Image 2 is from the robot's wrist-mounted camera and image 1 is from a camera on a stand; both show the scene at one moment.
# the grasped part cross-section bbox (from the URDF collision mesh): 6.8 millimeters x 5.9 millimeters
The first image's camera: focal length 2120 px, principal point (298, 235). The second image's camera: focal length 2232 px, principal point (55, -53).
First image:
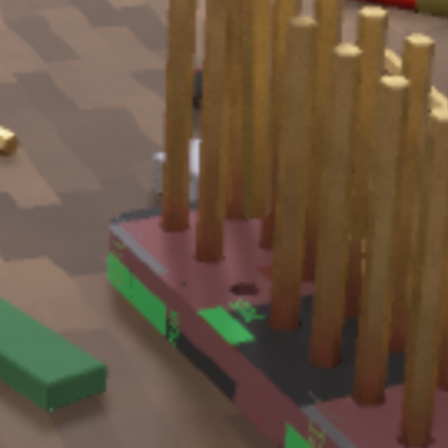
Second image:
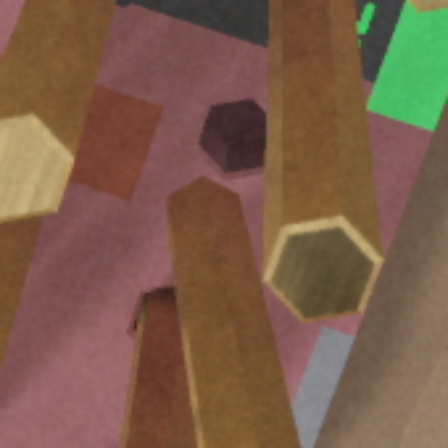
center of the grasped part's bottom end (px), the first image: (257, 213)
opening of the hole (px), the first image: (245, 288)
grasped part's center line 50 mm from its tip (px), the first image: (256, 19)
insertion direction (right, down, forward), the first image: [-0.06, 0.91, 0.42]
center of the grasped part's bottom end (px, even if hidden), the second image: (202, 213)
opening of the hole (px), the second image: (238, 137)
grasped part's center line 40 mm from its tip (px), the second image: (243, 425)
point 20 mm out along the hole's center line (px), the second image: (234, 220)
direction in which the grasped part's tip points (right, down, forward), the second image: [0.00, -0.22, 0.97]
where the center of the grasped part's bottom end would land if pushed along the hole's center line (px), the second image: (210, 135)
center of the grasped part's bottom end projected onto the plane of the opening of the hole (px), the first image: (253, 285)

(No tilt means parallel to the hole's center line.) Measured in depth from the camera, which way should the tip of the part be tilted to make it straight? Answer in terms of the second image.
Toward the camera

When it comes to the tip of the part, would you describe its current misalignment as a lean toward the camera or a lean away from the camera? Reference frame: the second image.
Away

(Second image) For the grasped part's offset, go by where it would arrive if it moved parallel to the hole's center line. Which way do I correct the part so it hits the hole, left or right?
right

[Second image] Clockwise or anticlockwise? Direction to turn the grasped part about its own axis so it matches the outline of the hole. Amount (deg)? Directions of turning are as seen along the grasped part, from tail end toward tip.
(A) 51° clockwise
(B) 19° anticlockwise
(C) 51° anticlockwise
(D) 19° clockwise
D

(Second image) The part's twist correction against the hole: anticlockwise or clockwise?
The twist correction is clockwise.

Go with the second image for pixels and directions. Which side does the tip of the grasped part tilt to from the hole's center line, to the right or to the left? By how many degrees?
left, 6°

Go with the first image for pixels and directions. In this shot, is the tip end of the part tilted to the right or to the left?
It's tilted to the right.

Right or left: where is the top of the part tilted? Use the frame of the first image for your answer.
left
